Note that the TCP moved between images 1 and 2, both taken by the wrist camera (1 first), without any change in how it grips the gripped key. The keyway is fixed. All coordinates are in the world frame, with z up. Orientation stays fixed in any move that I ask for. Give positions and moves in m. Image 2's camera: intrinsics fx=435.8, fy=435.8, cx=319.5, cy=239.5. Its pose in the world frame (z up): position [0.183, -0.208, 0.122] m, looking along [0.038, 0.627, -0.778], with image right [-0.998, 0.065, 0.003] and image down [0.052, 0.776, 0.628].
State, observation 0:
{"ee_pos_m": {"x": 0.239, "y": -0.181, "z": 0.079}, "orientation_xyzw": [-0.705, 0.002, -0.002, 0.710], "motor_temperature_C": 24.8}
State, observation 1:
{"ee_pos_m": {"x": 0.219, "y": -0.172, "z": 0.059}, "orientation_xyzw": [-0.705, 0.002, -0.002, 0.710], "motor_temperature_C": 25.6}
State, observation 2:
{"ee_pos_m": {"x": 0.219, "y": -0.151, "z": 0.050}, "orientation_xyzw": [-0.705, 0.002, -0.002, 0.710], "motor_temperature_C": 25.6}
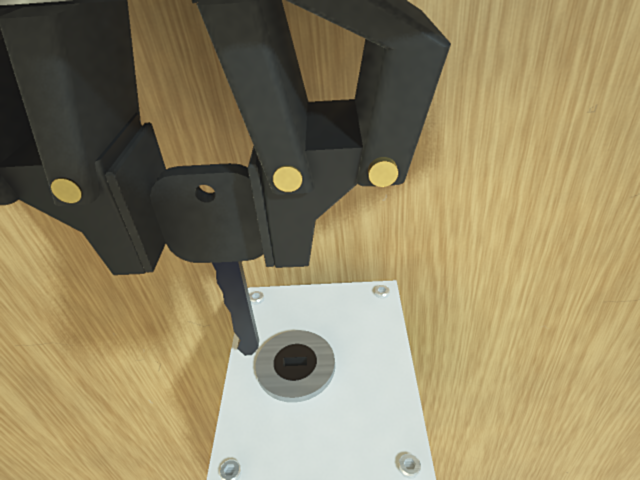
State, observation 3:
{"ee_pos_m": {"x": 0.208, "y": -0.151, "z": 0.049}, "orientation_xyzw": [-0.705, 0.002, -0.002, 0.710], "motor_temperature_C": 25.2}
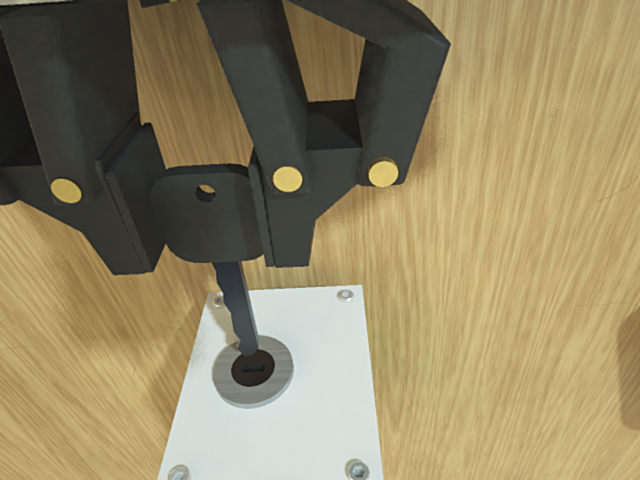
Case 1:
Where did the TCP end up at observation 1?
{"x": 0.219, "y": -0.172, "z": 0.059}
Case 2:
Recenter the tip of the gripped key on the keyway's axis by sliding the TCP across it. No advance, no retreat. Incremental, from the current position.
{"x": 0.000, "y": 0.000, "z": 0.000}
